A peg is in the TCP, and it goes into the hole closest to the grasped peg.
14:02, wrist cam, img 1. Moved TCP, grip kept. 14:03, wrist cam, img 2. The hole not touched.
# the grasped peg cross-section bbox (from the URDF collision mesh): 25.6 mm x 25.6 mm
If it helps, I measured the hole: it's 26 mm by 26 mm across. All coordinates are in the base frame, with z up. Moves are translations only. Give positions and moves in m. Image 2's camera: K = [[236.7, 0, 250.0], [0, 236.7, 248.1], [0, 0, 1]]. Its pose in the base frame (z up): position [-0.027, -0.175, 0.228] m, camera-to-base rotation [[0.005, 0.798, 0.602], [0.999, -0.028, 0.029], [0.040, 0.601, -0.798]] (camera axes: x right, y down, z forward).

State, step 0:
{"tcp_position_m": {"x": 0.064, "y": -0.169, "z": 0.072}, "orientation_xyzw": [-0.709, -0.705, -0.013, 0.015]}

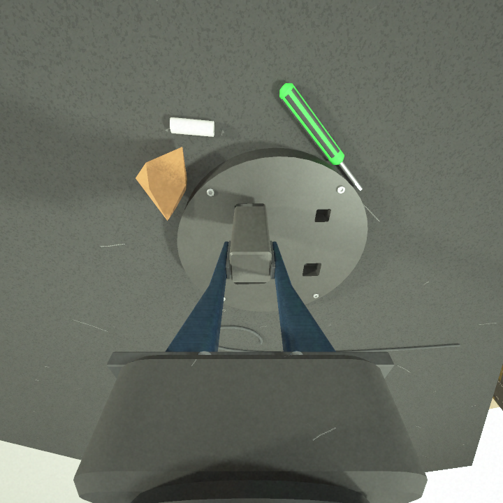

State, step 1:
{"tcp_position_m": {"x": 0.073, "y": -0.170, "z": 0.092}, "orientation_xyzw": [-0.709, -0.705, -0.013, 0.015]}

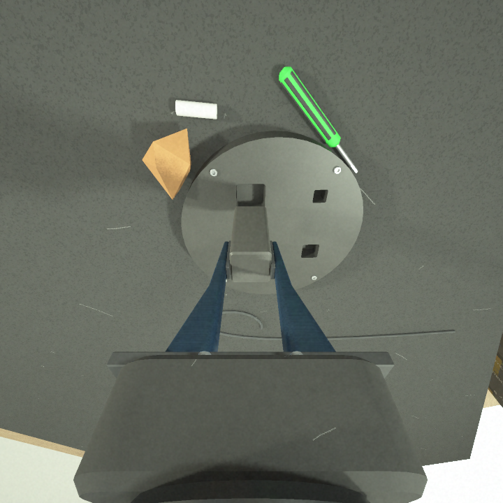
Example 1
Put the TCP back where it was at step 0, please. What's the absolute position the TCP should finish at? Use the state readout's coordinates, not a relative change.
{"x": 0.064, "y": -0.169, "z": 0.072}
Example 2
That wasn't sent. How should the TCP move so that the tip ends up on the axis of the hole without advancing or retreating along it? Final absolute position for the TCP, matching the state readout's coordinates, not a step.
{"x": 0.068, "y": -0.168, "z": 0.092}
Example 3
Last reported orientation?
[-0.709, -0.705, -0.013, 0.015]
